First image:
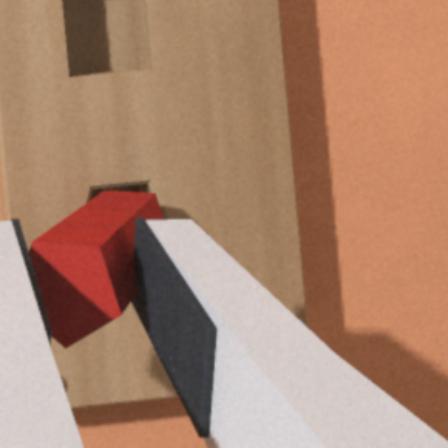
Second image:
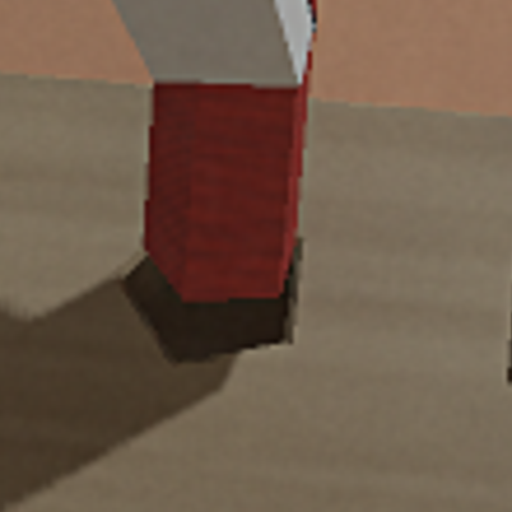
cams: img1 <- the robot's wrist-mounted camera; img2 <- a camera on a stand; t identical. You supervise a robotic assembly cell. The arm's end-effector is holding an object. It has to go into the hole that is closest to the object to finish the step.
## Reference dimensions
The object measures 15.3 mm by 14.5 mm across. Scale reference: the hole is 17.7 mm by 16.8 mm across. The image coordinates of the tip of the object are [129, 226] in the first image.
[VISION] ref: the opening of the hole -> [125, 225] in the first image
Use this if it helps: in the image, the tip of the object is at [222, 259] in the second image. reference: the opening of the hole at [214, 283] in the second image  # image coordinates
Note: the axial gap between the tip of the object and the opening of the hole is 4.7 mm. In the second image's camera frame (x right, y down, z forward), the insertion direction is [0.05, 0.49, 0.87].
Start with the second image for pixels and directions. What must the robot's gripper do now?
Swing the object's back end 4 deg left and 25 deg to the near side, pivoting on its tip. Twist it 5 deg counterclockwise, as seen from its back end. Shift the object 0.8 mm left. Then guide it straight in.
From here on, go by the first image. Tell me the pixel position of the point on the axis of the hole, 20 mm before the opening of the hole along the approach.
[156, 246]
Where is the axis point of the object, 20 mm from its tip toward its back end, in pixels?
[107, 248]
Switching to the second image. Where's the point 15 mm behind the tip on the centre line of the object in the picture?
[231, 134]
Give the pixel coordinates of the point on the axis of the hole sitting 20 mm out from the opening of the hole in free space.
[213, 185]
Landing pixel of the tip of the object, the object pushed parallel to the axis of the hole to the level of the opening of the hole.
[222, 281]
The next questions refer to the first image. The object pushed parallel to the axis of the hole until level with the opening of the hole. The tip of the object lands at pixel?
[123, 221]
